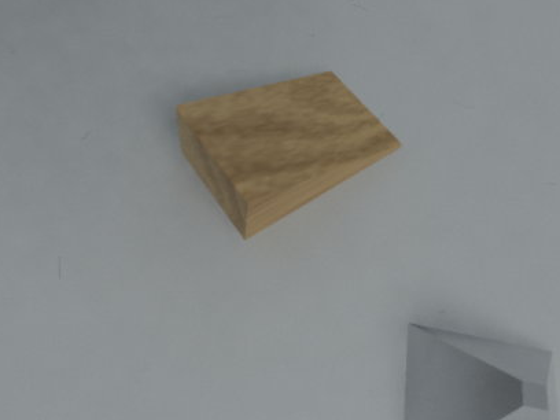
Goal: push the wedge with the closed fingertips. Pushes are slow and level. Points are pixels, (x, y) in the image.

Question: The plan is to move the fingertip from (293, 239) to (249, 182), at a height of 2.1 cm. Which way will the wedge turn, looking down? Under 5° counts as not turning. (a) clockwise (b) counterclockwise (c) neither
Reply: a
